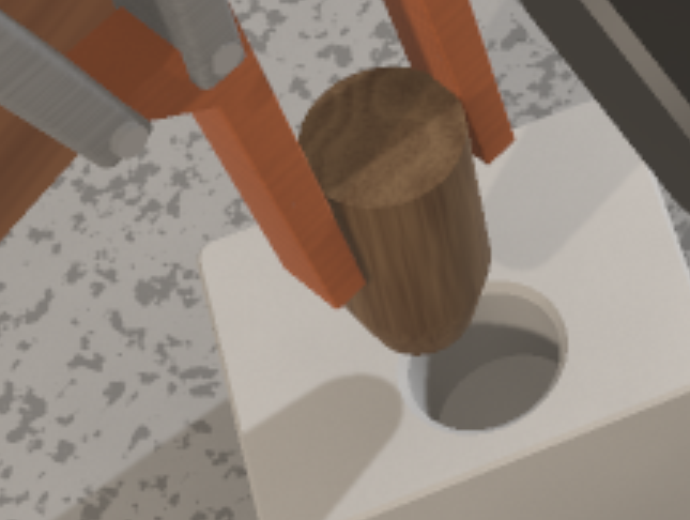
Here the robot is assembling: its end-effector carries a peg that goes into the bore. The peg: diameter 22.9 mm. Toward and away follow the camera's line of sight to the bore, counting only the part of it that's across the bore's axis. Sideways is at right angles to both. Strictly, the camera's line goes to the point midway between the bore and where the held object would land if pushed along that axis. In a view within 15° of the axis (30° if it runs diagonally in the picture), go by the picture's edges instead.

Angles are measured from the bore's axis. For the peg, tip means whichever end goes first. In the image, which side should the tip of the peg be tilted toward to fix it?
Right

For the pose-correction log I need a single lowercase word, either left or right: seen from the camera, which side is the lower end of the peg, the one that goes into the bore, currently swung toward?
left

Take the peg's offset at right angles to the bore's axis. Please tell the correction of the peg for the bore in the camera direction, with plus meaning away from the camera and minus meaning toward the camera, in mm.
-5 mm

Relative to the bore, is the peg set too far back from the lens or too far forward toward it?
Too far back from the lens, 5 mm.

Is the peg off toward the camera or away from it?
away

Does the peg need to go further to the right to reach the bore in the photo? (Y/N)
Y

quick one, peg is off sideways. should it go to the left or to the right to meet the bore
to the right

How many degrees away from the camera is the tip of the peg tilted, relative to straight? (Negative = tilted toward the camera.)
3.8°

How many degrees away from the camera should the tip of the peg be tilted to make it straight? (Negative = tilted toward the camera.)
-3.8°

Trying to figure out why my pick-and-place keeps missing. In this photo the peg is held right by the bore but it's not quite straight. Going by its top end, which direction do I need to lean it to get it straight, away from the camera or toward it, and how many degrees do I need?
Away from the camera, 3.8°
